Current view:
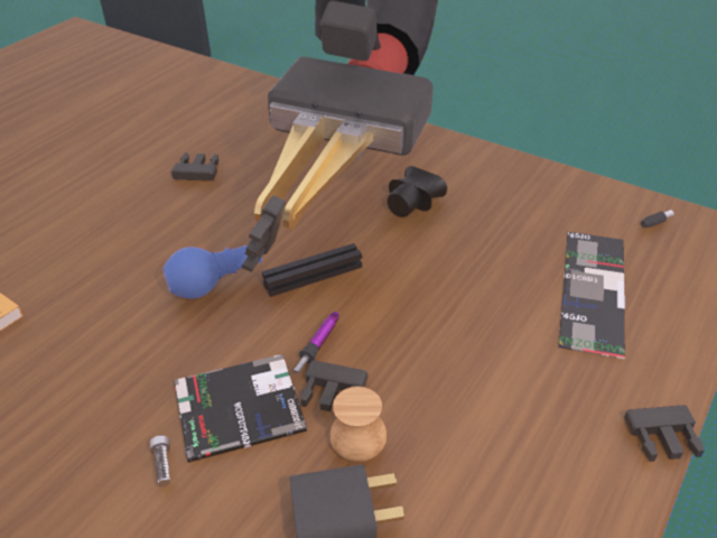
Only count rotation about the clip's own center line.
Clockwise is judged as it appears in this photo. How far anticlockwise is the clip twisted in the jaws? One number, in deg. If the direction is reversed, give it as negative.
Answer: -17

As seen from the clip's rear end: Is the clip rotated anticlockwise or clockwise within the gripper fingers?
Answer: anticlockwise

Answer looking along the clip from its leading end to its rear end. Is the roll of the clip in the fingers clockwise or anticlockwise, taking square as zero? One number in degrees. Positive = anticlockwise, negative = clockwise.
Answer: -17

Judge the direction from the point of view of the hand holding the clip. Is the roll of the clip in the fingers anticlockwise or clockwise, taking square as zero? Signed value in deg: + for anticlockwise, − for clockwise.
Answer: 17

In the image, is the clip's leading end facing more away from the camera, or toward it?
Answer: toward
